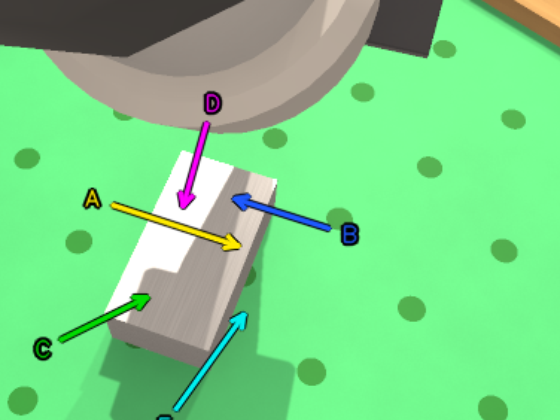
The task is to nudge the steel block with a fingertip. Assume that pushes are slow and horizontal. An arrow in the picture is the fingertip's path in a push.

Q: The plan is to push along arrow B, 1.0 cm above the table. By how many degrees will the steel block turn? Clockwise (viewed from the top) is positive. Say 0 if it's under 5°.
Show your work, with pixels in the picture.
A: The push goes from [328, 228] to [234, 198].
In the picture, it goes mostly left.
The center of mass is at [195, 257].
The push's line passes above the center of mass.
Pushing left, above the center of mass, turns it counterclockwise.
Answer: -25
